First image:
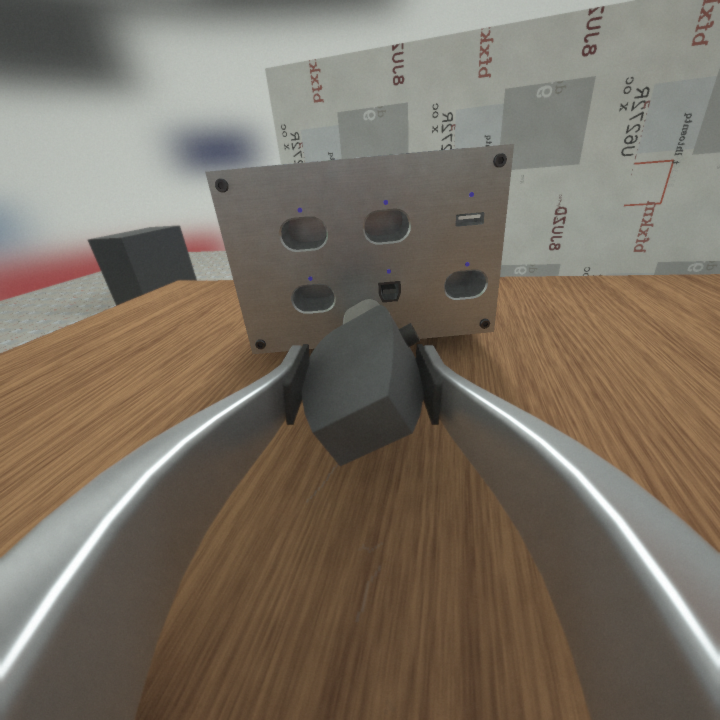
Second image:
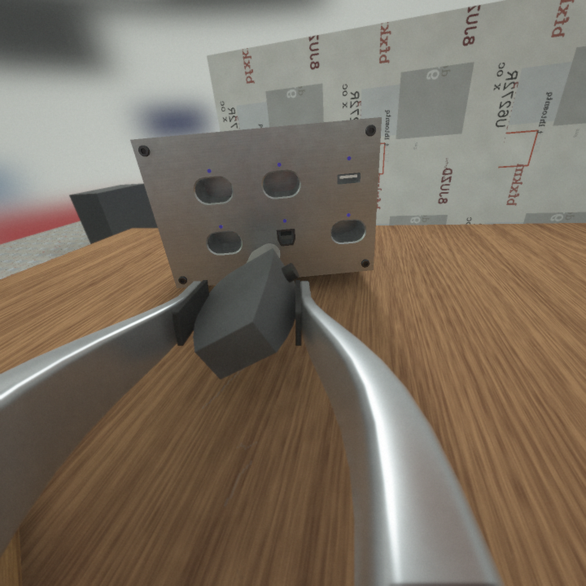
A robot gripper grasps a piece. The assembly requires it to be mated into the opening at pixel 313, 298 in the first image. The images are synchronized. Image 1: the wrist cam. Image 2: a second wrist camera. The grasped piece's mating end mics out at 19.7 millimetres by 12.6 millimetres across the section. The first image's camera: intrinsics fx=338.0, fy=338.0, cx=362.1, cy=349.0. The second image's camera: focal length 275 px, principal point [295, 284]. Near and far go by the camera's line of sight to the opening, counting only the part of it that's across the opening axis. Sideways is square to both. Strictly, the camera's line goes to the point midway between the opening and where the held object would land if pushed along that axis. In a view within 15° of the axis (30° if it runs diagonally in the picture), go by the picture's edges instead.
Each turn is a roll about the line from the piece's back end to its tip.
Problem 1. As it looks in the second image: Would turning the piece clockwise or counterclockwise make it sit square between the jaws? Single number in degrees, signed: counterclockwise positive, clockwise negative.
-31
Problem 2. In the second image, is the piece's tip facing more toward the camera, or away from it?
Away
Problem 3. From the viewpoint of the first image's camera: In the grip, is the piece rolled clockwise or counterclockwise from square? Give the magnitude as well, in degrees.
31° counterclockwise
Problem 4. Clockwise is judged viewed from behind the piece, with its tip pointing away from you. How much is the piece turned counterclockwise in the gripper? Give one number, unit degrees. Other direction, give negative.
31
